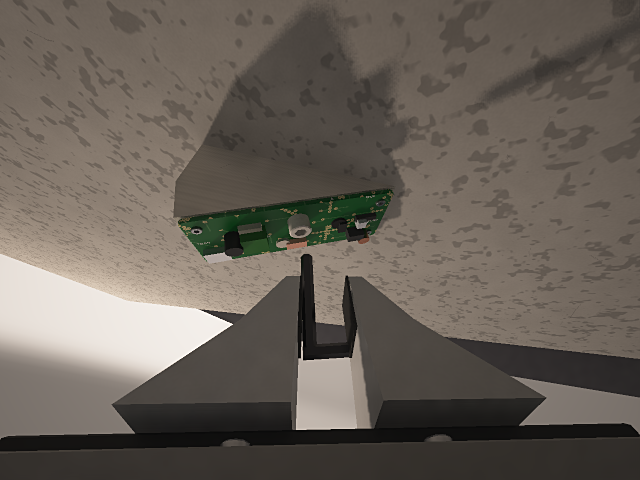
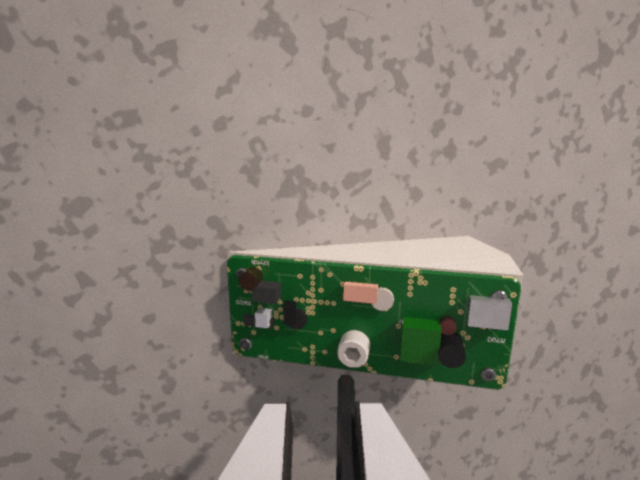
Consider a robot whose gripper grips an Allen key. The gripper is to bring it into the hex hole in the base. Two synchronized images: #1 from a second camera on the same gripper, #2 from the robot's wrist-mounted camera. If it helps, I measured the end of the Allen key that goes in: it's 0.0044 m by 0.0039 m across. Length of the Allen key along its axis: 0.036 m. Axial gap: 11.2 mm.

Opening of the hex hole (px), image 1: (300, 232)
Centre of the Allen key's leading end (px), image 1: (306, 256)
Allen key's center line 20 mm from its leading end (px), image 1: (308, 307)
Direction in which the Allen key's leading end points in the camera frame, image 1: [-0.06, -0.84, 0.54]
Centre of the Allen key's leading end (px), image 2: (346, 379)
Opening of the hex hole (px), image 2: (352, 354)
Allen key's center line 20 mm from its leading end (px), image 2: (346, 438)
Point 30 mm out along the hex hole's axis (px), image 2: (333, 426)
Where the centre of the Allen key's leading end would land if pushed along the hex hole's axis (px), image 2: (352, 357)
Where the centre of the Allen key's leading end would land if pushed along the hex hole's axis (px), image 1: (301, 231)
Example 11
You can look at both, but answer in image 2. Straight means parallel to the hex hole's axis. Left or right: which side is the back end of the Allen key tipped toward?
Right
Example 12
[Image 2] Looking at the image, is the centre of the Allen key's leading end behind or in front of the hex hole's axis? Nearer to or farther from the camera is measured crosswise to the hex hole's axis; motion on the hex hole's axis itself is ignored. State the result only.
Behind
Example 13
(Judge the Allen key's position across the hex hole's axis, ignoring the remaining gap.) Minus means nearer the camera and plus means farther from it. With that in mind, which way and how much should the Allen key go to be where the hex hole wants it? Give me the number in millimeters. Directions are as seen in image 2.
-0.9 mm
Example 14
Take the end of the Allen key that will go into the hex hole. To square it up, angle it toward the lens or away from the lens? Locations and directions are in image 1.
Toward the lens
